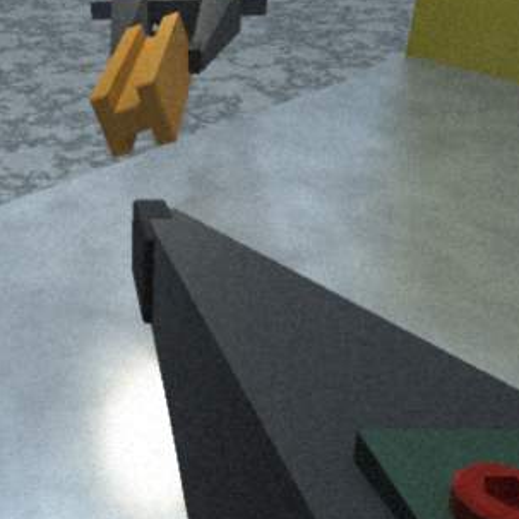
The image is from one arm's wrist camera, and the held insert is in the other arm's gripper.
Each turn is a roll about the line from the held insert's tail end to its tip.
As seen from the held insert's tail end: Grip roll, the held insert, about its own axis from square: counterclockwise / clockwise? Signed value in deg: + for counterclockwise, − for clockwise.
-17
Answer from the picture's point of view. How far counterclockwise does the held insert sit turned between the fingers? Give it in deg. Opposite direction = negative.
17
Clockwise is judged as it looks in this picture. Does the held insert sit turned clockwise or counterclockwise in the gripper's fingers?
counterclockwise
